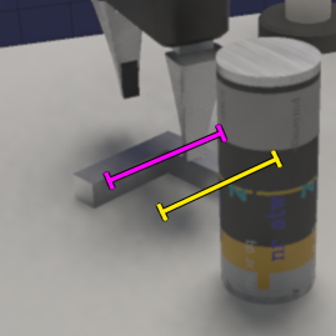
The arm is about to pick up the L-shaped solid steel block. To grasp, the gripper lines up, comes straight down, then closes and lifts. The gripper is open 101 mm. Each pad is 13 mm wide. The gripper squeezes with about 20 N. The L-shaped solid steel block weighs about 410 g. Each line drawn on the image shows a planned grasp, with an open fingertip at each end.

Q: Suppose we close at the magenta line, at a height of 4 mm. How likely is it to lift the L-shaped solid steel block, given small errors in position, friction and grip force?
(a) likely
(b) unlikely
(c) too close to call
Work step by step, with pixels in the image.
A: Open fingertips: (109, 180) and (221, 133)
Way in: a finger hits the L-shaped solid steel block at (111, 166).
Answer: b
